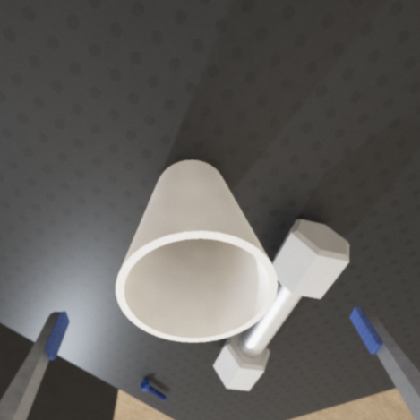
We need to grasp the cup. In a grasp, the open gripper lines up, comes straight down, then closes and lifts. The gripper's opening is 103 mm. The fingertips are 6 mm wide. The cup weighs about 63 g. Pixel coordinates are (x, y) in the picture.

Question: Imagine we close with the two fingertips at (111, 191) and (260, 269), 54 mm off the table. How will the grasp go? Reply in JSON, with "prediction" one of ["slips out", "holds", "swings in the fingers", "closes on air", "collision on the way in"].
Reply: {"prediction": "holds"}
